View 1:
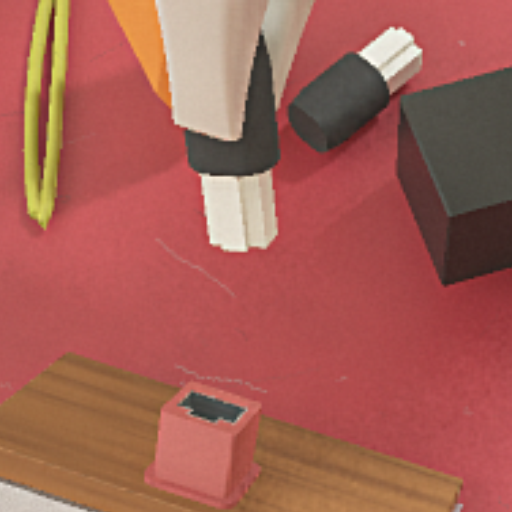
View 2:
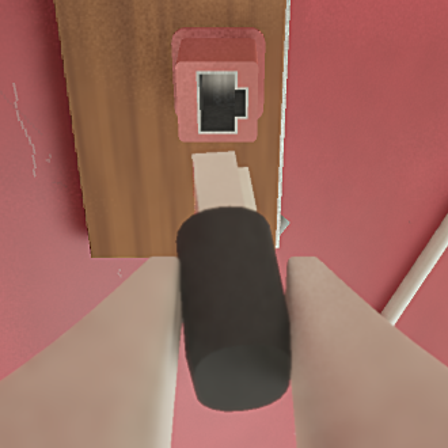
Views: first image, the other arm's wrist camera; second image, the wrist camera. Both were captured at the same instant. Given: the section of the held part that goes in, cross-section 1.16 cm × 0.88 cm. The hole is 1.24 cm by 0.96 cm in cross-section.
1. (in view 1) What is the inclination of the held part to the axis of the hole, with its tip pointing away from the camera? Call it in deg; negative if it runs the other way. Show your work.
If it were straight, the held part would be seen about 69° from end-on
It's seen about 67° from end-on
Its rear end leans 69 - 67 = 2° towards the camera, so its tip points away from the camera
Final answer: +2

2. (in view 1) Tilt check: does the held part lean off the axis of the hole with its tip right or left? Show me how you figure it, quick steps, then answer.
Tip at (244, 240)
10 mm back along its center line: (238, 189)
If it were straight, that would be at (251, 189)
The difference has a component of 13.4 px left
At about 5.3 px/mm, that's 13.4 / 5.3 = 2.5 mm
Its rear end leans asin(2.5 / 10) = 14° that way, so its tip points right
Final answer: Right

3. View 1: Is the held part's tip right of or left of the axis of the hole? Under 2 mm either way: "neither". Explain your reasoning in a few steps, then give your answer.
Tip at (244, 240), hole at (212, 407)
Gap along the axis ≈ 37.8 mm
Pushed straight in, it lands at (219, 409)
Its miss has a component of 7.2 px right
Scale that way ≈ 4.73 px/mm
Offset = 7.2 / 4.73 = 1.5 mm
Final answer: neither
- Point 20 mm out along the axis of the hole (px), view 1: (224, 321)
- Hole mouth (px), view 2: (217, 103)
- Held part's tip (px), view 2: (213, 180)
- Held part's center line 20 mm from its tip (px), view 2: (227, 271)
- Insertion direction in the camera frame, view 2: [0.00, -0.58, 0.81]
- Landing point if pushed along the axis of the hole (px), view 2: (217, 95)
